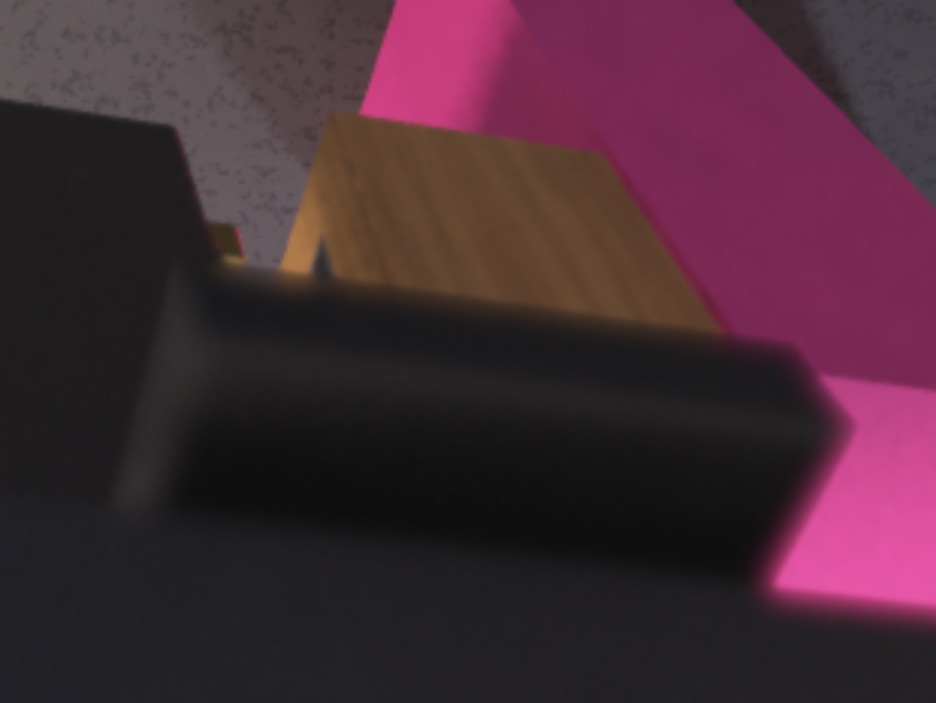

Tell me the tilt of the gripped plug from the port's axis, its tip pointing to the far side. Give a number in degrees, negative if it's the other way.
0
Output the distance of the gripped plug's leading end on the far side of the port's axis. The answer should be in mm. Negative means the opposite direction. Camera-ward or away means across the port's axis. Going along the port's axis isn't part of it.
-1
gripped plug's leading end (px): [234, 269]
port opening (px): [318, 293]
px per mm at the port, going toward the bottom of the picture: 8.5
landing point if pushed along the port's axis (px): [321, 281]
